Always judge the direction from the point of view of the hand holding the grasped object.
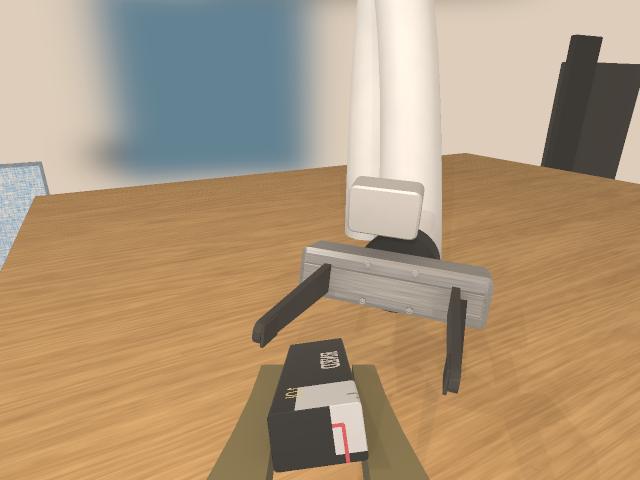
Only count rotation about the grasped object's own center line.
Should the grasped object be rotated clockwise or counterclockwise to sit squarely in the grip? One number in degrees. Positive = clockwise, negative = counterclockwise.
8
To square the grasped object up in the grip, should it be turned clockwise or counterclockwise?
clockwise
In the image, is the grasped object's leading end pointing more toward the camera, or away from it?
away
